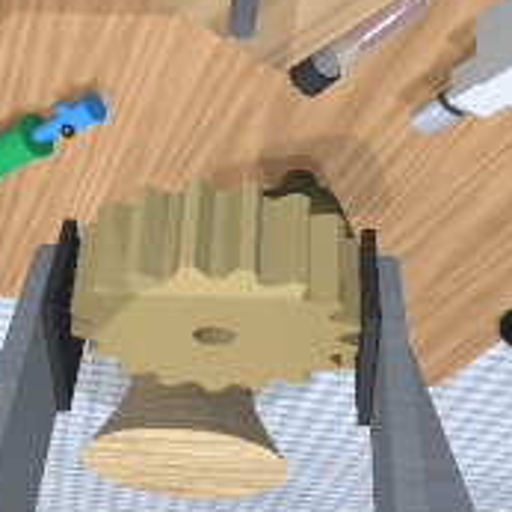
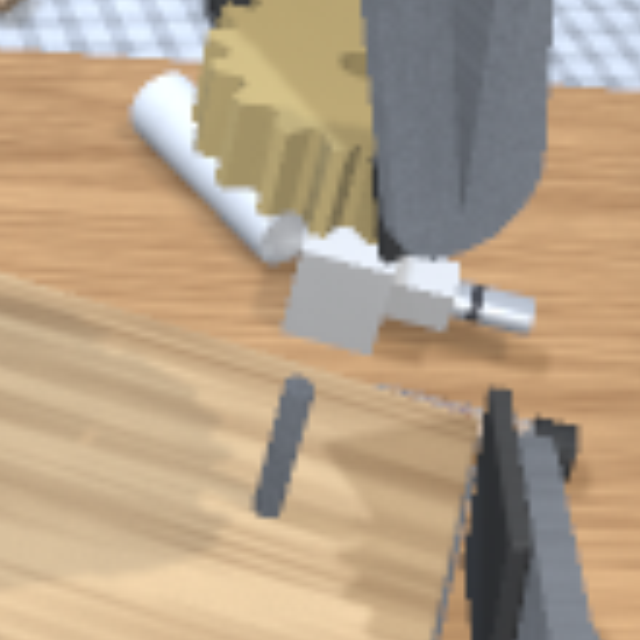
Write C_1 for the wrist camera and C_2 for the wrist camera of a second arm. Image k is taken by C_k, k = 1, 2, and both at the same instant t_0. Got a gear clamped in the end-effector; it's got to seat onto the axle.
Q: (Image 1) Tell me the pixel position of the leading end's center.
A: (220, 253)

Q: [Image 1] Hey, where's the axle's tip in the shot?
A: (242, 29)

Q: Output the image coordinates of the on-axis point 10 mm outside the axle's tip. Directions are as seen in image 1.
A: (239, 72)

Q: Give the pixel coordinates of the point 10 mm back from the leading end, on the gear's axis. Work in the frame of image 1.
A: (216, 312)

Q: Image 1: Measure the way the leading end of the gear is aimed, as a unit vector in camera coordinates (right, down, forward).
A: [0.06, -0.84, 0.54]

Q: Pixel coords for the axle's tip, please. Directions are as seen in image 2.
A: (299, 386)

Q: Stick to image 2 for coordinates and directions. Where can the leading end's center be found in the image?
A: (341, 146)

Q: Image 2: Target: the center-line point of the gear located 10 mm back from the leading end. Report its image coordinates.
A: (357, 87)

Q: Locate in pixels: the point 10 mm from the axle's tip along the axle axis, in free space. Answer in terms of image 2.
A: (312, 340)

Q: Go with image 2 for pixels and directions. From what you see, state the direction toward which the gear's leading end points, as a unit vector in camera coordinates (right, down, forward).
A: [-0.13, 0.75, 0.64]

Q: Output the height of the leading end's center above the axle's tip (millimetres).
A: 49 mm

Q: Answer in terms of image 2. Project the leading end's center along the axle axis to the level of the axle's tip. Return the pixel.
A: (276, 395)

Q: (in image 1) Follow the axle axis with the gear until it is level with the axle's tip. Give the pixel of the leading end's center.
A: (238, 12)

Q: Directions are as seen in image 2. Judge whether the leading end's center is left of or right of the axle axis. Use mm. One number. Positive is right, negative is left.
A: -3

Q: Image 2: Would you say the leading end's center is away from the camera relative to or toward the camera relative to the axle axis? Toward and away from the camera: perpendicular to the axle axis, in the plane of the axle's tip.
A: toward

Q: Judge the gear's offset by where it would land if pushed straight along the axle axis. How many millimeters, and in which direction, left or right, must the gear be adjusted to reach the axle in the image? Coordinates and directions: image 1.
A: 1 mm, right
